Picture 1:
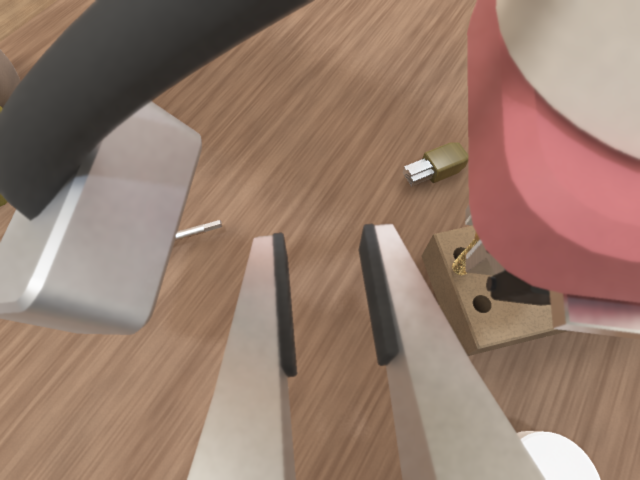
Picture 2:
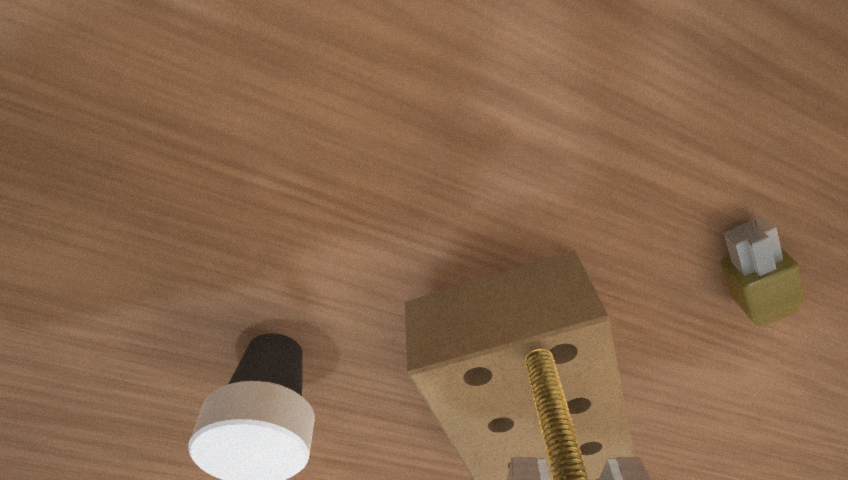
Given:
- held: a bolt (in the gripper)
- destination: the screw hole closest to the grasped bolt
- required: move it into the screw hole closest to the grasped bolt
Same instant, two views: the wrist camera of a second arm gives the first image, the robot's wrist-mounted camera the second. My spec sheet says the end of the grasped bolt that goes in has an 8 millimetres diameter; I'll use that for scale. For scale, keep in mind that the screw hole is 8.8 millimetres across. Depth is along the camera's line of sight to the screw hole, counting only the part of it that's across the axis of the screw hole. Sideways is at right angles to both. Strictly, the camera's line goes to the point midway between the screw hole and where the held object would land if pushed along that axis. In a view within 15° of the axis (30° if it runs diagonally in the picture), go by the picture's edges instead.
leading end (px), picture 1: (460, 267)
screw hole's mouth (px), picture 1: (462, 255)
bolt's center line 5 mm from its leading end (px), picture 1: (463, 264)
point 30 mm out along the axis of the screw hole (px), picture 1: (483, 228)
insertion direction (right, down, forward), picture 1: [0.01, 0.43, 0.90]
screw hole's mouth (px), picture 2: (562, 353)
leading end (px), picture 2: (538, 356)
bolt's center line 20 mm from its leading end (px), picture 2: (555, 420)
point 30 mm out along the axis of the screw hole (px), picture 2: (599, 452)
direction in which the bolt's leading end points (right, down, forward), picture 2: [0.00, -0.59, 0.81]
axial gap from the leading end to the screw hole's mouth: 2.2 mm
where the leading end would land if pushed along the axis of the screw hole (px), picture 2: (536, 350)
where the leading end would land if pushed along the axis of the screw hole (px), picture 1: (458, 269)

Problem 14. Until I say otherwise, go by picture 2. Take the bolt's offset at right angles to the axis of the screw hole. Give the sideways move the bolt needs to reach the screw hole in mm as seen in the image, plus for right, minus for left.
+6.6 mm

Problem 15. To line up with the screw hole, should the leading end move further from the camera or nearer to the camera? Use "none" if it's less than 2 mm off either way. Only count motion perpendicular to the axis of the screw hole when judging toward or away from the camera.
further

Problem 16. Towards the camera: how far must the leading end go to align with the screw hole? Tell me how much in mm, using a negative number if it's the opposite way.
-4.5

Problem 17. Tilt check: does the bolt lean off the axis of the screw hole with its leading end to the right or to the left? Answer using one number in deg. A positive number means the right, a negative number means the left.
2
